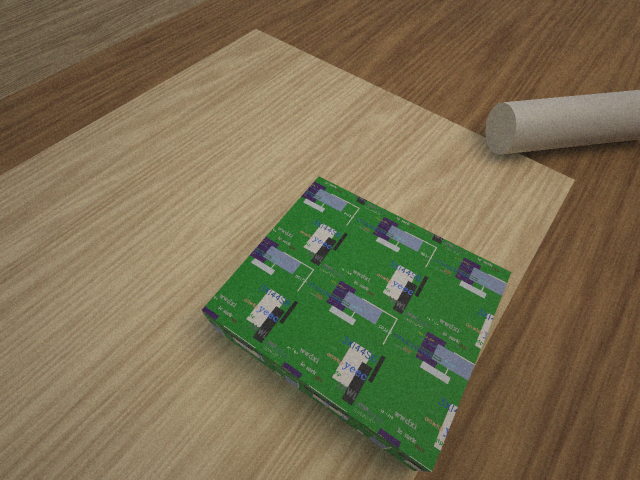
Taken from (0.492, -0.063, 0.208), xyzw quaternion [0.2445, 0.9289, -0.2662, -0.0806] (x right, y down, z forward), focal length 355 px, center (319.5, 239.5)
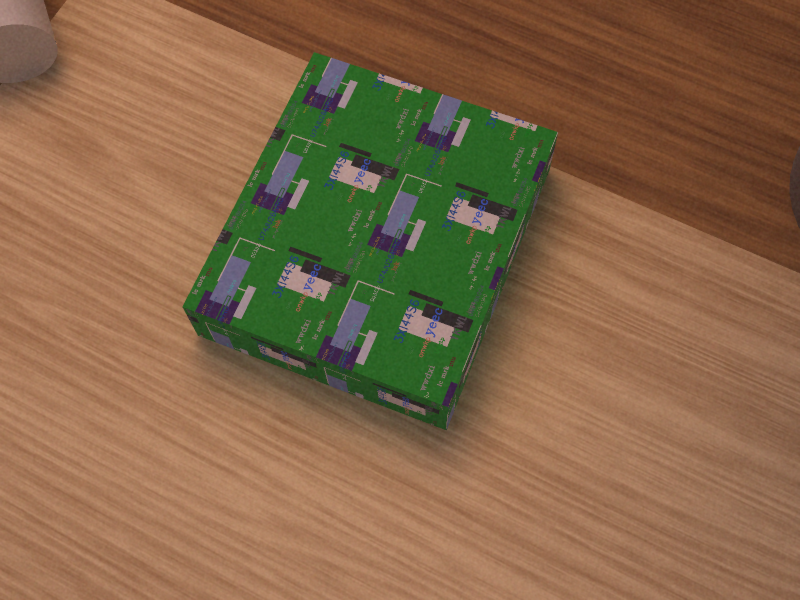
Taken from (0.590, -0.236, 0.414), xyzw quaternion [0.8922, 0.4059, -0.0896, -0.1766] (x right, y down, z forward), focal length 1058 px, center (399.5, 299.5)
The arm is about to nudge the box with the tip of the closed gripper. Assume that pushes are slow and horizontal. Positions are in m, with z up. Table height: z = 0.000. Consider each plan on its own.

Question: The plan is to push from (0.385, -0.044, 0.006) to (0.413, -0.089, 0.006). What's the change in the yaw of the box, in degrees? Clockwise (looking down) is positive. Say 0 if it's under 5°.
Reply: 0

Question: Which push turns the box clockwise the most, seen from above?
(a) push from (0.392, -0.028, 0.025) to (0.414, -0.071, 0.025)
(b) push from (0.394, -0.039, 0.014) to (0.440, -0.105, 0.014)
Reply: (b)

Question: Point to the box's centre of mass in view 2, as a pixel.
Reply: (377, 233)
